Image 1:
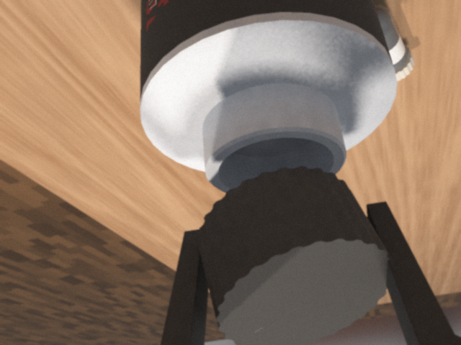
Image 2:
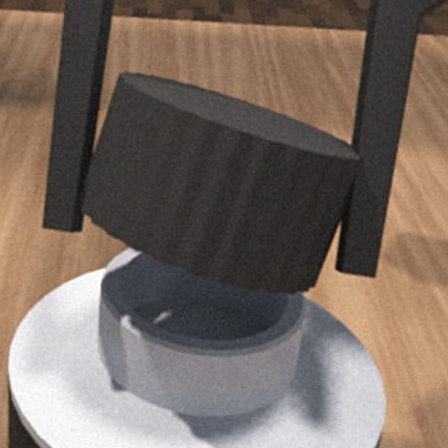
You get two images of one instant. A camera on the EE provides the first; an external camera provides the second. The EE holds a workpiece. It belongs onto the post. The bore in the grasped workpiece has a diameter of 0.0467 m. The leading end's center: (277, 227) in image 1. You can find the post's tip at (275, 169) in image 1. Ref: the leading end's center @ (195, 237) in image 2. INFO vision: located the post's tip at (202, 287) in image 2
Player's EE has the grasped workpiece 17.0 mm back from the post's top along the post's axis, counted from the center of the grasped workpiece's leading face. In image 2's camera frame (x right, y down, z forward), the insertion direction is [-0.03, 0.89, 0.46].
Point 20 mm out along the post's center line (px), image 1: (284, 226)
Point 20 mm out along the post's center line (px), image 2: (211, 210)
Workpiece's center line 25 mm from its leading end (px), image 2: (236, 124)
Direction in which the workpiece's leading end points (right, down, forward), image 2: [-0.29, 0.93, 0.23]
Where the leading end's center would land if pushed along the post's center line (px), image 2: (188, 304)
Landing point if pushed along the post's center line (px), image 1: (270, 180)
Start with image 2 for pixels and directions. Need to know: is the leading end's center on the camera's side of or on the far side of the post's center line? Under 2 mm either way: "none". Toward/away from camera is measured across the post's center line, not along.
Camera's side
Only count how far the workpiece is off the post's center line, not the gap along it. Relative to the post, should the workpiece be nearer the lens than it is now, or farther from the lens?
Farther
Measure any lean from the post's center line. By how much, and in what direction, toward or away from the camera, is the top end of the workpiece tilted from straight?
16° away from the camera
